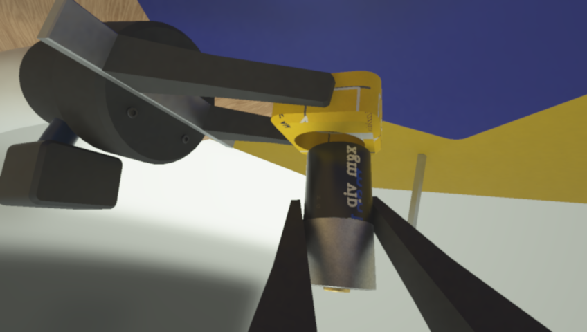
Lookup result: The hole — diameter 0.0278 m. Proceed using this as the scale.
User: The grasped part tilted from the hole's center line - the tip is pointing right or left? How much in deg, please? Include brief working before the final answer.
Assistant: Tip at (338, 155)
50 mm back along its center line: (336, 287)
If it were straight, that would be at (328, 283)
The difference has a component of 7.9 px right
At about 2.84 px/mm, that's 7.9 / 2.84 = 2.8 mm
Its back end leans asin(2.8 / 50) = 3° that way, so its tip points left
So: Left, 3°
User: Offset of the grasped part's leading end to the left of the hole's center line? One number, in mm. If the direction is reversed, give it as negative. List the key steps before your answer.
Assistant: Tip at (338, 155), hole at (328, 144)
Gap along the axis ≈ 2.5 mm
Pushed straight in, it lands at (338, 149)
Its miss has a component of 10.3 px right
Scale that way ≈ 2.48 px/mm
Offset = 10.3 / 2.48 = 4.2 mm
So: -4.2
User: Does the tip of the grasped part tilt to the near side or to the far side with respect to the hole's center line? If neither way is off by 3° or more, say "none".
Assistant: Far side
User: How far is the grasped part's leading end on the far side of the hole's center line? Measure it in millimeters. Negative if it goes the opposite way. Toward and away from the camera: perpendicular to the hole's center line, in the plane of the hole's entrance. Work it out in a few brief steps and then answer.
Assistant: Tip at (338, 155), hole at (328, 144)
Gap along the axis ≈ 2.5 mm
Pushed straight in, it lands at (338, 149)
Its miss has a component of 5.0 px to the far side
Scale that way ≈ 0.77 px/mm
Offset = 5.0 / 0.77 = 6.5 mm
So: 6.5
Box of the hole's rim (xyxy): [294, 131, 365, 154]
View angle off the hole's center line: 71°
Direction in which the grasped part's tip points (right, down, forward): [0.08, -0.92, 0.38]
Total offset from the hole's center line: 7.7 mm
